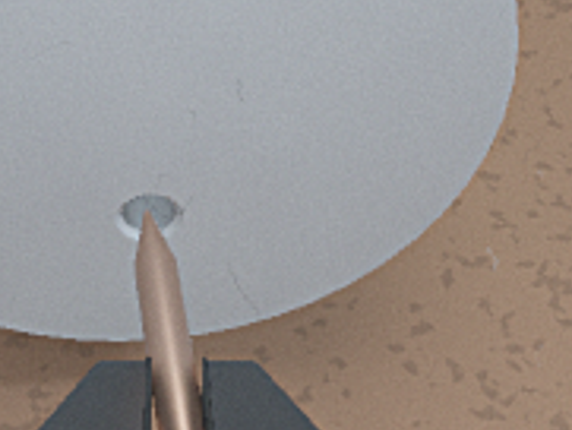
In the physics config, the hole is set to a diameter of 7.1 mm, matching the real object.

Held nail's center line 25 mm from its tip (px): (176, 397)
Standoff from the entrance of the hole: 8 mm
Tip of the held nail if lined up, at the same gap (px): (152, 262)
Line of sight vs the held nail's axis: 54 deg
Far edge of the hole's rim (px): (150, 236)
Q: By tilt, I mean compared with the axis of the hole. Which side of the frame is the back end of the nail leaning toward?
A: Right
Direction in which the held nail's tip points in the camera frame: [-0.13, -0.83, 0.54]
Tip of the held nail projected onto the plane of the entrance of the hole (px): (144, 167)
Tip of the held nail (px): (146, 212)
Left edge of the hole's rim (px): (122, 219)
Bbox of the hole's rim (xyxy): [122, 199, 176, 236]
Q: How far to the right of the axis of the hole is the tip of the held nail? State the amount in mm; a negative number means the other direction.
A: 0
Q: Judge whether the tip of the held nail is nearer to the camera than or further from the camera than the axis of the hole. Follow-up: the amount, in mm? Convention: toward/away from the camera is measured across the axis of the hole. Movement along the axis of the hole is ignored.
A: Nearer, 9 mm
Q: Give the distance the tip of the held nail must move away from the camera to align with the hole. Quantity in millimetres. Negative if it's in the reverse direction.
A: 9
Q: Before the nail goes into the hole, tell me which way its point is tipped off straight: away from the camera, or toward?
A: Toward
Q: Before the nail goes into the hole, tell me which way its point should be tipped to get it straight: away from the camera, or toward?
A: Away
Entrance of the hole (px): (149, 218)
